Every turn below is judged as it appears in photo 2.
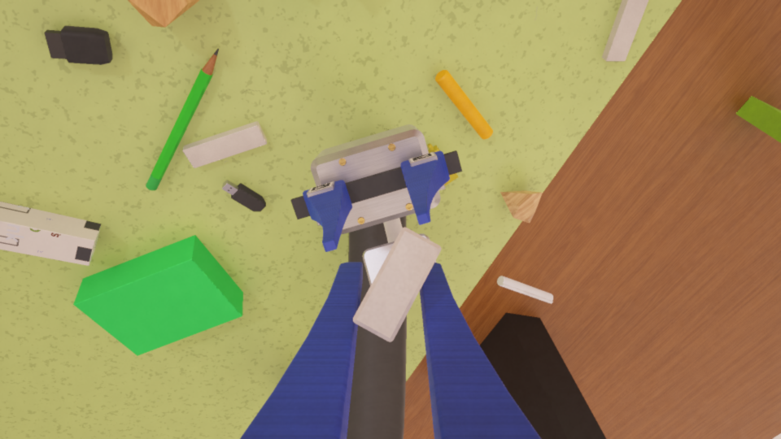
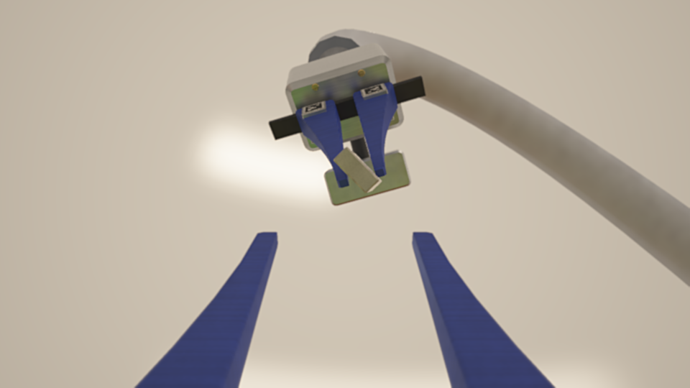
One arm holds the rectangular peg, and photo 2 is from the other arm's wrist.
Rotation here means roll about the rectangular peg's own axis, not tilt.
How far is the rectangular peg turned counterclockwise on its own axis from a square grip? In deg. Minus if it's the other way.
29
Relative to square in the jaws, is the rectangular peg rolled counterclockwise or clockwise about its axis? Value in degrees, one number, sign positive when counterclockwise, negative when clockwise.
29
